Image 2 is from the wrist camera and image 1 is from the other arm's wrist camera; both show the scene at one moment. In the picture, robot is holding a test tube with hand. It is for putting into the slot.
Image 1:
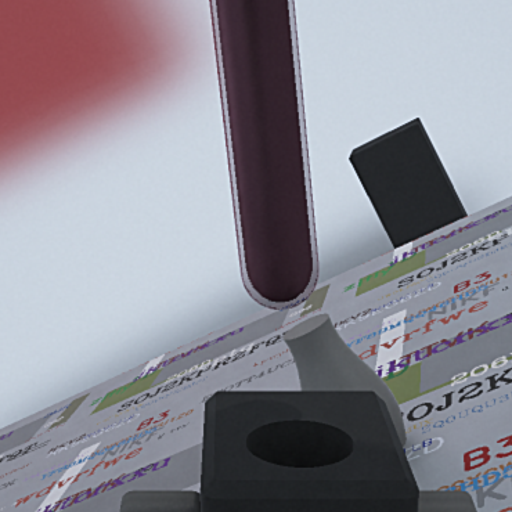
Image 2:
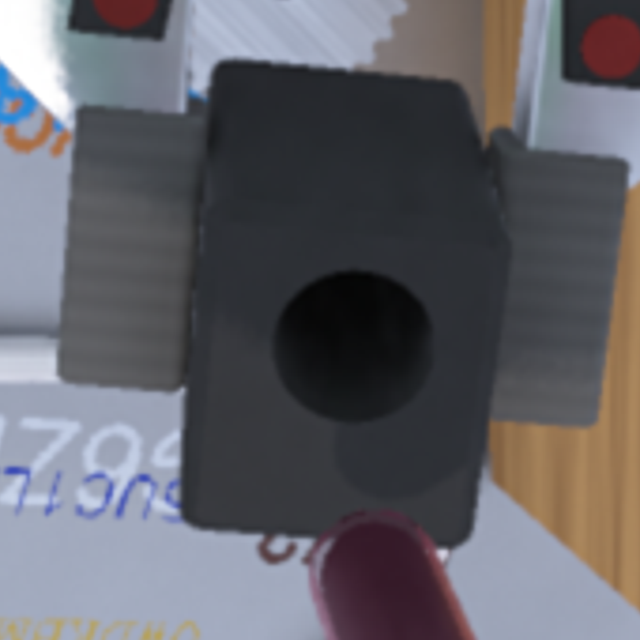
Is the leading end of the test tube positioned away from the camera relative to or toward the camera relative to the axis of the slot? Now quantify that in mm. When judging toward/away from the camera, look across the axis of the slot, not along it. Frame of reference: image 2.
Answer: Away, 10.1 mm

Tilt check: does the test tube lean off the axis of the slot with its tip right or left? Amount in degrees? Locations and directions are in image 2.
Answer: Left, 7°

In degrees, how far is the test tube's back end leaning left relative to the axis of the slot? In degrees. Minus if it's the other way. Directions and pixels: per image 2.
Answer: -7
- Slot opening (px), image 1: (299, 442)
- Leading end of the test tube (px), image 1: (283, 307)
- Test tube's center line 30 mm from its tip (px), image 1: (255, 38)
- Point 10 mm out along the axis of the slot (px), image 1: (301, 353)
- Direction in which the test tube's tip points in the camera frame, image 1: [0.11, 0.96, 0.25]
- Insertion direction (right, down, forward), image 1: [0.00, 0.97, 0.23]
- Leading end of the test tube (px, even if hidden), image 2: (364, 548)
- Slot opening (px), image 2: (354, 347)
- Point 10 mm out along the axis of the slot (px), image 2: (360, 399)
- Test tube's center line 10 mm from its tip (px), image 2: (389, 611)
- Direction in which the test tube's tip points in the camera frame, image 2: [-0.20, -0.37, 0.90]
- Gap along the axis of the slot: 11.9 mm
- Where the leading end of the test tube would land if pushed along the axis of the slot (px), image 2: (357, 479)
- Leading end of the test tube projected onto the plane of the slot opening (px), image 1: (282, 404)

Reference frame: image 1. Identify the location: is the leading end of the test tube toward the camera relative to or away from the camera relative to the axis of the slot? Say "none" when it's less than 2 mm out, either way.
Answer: Away

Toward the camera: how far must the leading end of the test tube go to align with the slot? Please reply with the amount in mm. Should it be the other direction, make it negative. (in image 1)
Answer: +9.9

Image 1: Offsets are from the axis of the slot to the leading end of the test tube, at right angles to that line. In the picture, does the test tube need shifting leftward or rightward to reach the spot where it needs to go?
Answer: It needs shifting rightward.
